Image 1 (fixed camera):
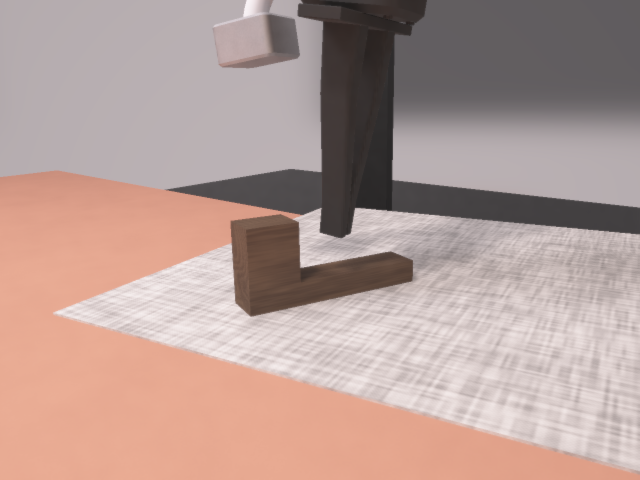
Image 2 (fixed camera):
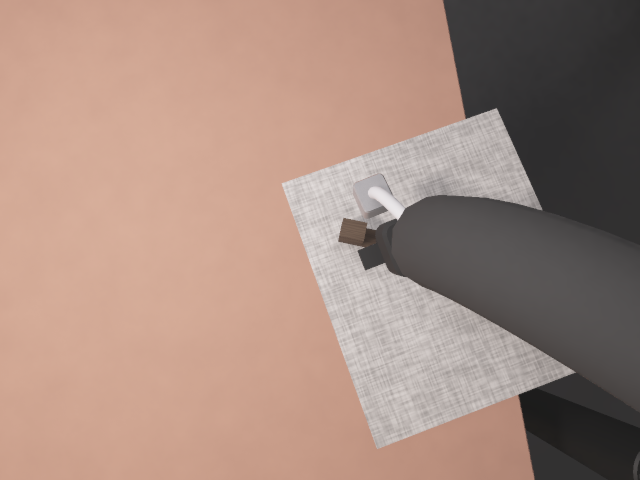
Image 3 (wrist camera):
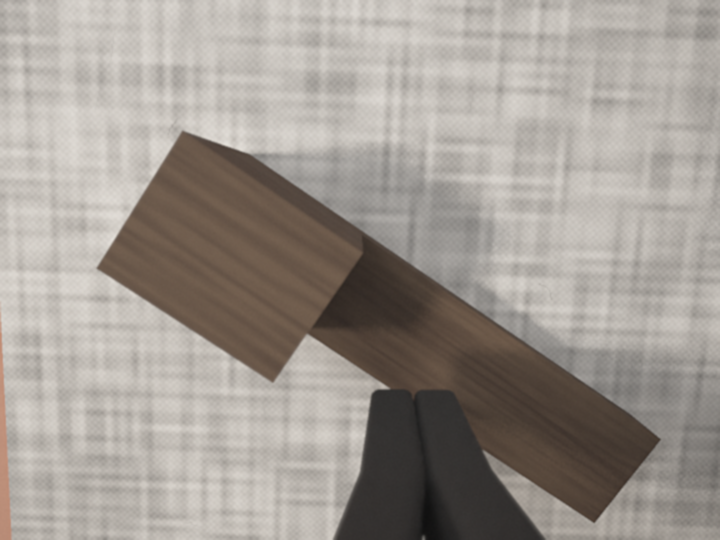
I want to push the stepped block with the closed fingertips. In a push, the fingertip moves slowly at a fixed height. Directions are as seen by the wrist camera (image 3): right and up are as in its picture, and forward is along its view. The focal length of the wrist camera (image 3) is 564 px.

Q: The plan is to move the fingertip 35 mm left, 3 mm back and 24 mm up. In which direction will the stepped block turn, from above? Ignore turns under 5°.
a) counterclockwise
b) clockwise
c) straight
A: b

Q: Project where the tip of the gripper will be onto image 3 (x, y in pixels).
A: [214, 294]

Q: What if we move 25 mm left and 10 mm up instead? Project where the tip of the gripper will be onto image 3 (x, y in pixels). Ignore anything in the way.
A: [273, 374]

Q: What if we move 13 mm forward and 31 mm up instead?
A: [405, 258]
